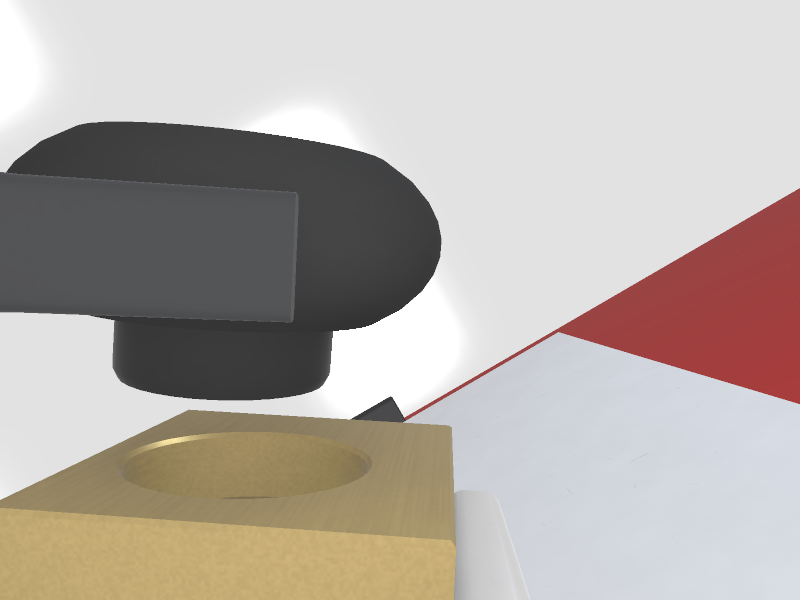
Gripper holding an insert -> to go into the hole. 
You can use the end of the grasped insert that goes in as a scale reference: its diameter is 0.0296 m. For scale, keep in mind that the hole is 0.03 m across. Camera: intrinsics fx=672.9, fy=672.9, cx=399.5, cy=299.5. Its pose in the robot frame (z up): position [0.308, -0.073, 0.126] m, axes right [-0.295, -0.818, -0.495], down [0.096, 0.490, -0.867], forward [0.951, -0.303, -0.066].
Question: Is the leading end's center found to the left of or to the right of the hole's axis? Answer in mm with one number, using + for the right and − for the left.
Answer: -3.6

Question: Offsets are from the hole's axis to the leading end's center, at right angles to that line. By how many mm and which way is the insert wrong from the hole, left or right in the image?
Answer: 3.6 mm left

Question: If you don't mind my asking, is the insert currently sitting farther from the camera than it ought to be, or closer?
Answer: farther

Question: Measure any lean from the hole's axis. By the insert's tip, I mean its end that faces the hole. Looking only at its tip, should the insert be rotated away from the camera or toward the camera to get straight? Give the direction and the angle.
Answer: Toward the camera, 3.9°

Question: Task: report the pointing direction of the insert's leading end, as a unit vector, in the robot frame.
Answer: [0.20, 0.53, -0.82]

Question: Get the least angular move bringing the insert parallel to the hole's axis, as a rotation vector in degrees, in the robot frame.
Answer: [-1, 3, 2]

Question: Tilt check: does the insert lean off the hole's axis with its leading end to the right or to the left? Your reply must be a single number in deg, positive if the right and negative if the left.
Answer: -1.3

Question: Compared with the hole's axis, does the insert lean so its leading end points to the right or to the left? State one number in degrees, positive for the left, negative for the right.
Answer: 1.3

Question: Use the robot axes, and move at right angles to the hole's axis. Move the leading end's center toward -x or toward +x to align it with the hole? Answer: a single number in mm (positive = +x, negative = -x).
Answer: -12.1

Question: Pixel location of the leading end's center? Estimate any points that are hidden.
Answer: (224, 375)

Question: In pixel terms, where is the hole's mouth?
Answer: (249, 459)

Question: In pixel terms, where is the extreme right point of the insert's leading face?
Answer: (323, 379)

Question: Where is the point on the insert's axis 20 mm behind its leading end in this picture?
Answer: (233, 234)

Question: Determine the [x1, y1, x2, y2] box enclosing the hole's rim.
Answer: [121, 432, 367, 497]

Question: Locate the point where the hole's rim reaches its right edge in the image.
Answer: (365, 457)

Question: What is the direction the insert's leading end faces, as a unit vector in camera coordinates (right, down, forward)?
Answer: [-0.08, 0.99, 0.09]

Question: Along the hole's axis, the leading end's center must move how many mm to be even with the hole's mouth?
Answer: 8.8 mm

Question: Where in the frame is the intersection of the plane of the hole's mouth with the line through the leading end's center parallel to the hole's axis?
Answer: (222, 437)

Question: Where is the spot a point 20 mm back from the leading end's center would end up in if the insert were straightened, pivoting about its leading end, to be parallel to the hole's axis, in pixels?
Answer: (230, 234)
